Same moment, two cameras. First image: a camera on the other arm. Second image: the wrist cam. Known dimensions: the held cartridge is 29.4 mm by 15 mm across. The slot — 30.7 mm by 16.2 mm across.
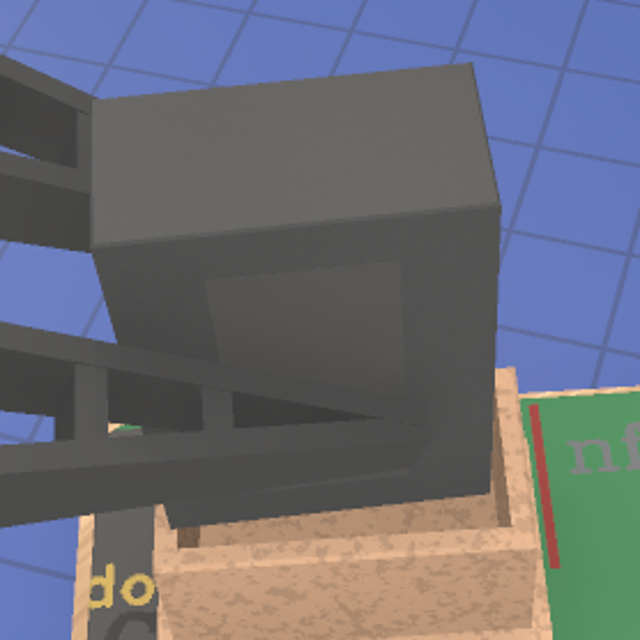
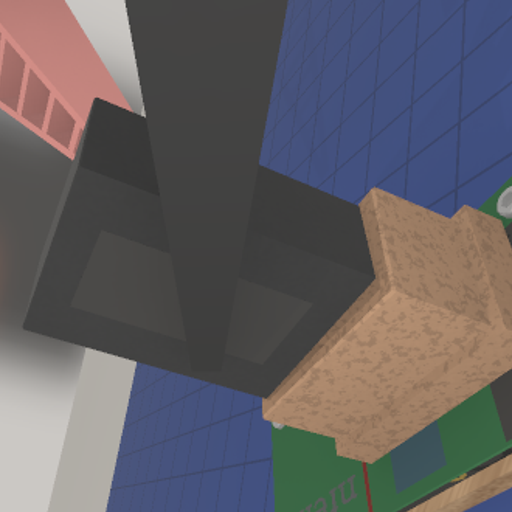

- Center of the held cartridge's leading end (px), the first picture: x=324, y=445
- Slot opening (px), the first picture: x=341, y=463
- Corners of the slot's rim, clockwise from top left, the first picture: x=180, y=404, x=495, y=384, x=511, y=526, x=176, y=548
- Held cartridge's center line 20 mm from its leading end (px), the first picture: x=308, y=314
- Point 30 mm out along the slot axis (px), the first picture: x=319, y=256
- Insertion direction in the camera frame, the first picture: [0.03, 0.59, 0.81]
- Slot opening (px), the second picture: x=313, y=310
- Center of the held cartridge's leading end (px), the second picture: x=311, y=308
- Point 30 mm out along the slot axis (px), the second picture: x=131, y=249
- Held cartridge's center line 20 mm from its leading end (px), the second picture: x=191, y=267
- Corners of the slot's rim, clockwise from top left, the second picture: x=365, y=206, x=380, y=288, x=267, y=401, x=264, y=326
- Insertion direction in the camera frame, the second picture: [0.91, 0.26, 0.32]
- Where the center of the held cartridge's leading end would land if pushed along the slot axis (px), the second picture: x=319, y=311
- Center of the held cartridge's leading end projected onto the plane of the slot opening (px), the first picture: x=325, y=453

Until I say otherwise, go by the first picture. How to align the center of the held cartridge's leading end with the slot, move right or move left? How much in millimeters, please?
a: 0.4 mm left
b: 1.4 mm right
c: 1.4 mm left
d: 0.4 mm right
b

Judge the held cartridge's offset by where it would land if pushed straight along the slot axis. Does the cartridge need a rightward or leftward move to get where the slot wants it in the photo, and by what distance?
Rightward, 1.4 mm

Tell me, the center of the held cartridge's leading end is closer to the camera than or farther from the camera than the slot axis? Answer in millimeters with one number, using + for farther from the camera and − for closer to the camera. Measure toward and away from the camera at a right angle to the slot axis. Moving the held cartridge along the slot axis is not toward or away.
1.4

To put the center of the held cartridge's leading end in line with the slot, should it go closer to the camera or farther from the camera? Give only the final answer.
Closer

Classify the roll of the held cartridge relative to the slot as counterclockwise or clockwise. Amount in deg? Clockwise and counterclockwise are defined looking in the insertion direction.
3° counterclockwise

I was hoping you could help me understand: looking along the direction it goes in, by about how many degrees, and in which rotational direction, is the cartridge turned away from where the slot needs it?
3° counterclockwise

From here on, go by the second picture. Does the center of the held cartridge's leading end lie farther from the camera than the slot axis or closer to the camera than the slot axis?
Closer

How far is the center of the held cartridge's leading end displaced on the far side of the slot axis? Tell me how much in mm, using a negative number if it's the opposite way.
-2.0

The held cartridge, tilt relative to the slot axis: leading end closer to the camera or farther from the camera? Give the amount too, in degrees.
0°

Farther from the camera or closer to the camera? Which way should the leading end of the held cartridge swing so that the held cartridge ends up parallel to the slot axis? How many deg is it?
0°
